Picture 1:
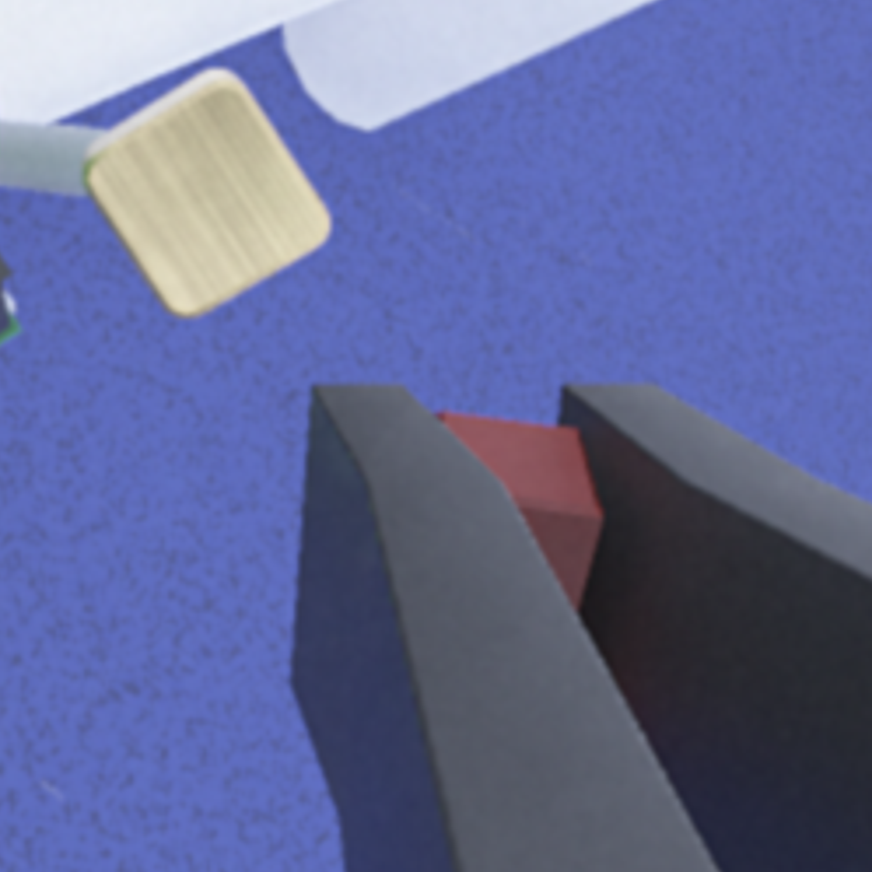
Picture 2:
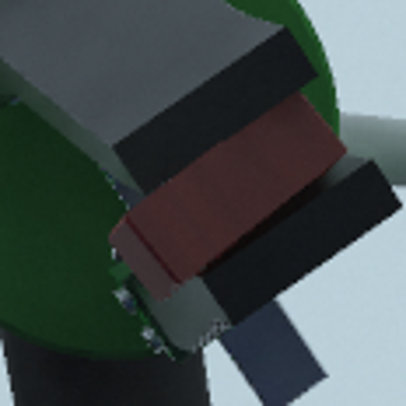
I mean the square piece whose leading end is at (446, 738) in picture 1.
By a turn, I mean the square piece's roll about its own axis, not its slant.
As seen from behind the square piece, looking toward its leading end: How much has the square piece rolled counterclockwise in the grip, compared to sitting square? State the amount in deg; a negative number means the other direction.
-14

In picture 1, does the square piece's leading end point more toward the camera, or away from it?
away
